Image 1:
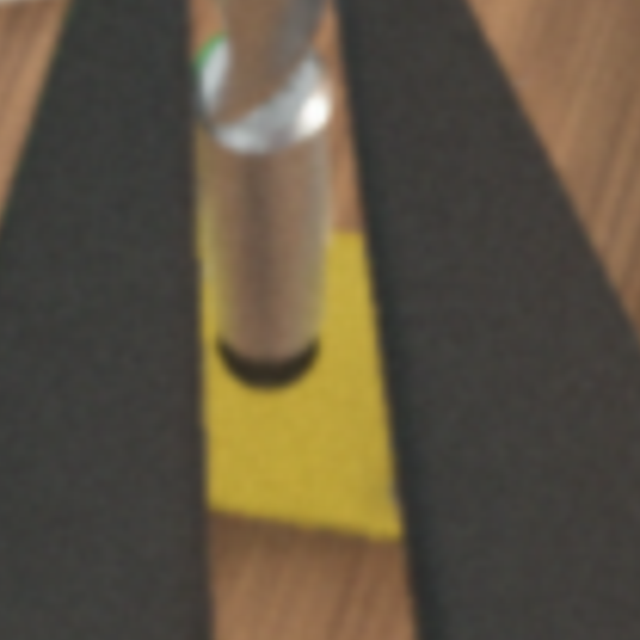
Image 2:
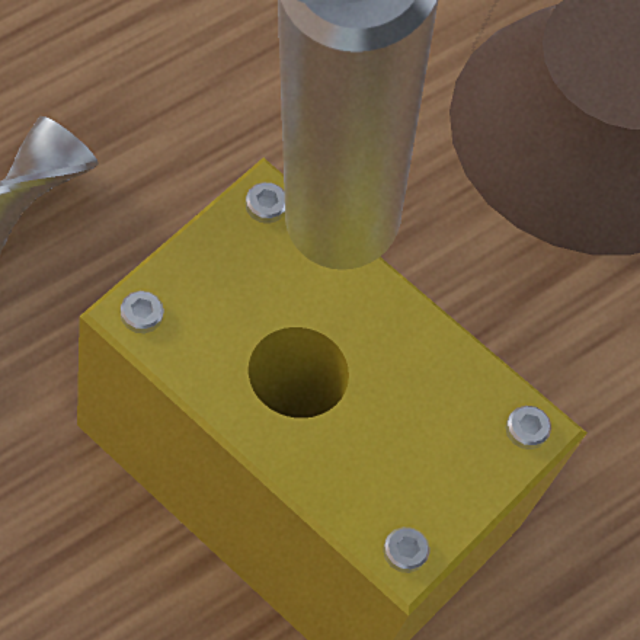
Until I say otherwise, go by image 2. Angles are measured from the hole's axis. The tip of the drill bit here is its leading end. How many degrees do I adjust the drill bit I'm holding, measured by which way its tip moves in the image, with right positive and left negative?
-4°

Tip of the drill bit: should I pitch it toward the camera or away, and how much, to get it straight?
Toward, 14°

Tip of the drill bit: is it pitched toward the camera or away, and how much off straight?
Away, 14°
